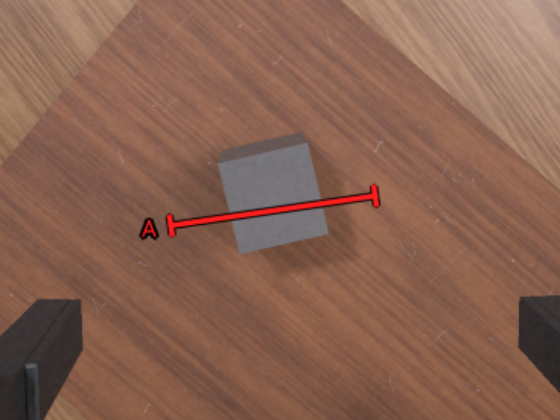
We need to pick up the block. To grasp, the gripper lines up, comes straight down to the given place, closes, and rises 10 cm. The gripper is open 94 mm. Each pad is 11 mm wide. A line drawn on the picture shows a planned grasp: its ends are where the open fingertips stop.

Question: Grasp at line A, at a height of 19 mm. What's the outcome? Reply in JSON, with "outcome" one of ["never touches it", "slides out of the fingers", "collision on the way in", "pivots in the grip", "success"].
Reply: {"outcome": "success"}
